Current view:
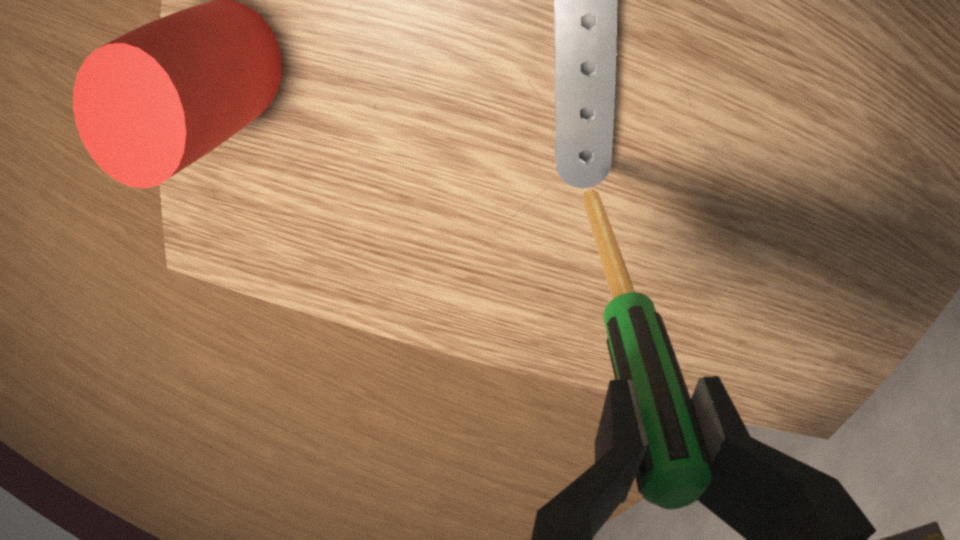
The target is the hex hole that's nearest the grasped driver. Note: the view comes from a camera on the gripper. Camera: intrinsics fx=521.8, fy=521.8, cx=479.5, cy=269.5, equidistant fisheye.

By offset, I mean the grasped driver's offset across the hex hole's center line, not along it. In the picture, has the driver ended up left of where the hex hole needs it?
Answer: Yes
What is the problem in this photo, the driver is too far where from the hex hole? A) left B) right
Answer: A
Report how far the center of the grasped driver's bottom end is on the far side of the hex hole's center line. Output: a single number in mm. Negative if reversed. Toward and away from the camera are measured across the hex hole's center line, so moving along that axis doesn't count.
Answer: 2.8
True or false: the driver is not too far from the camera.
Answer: False
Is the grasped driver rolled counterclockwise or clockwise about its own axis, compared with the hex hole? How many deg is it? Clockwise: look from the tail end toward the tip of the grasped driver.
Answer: 2.9° clockwise
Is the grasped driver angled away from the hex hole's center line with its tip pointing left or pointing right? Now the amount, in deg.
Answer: 3.7° left
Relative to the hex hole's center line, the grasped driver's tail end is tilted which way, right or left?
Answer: right
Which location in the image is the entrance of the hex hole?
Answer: (586, 157)
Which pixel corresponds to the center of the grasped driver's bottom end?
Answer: (590, 196)
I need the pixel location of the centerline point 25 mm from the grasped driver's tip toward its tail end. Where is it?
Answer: (601, 227)
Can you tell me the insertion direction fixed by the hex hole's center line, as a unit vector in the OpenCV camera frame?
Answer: [0.09, -0.57, 0.81]
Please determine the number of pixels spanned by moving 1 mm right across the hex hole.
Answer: 2.2
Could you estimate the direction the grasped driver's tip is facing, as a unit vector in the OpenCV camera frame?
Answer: [0.03, -0.57, 0.82]
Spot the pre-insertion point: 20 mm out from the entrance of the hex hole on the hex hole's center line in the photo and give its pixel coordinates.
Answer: (590, 175)
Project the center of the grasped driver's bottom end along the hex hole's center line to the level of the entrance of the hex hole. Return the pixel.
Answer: (583, 163)
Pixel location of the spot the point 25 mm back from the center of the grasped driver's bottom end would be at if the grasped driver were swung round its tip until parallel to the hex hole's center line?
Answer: (596, 227)
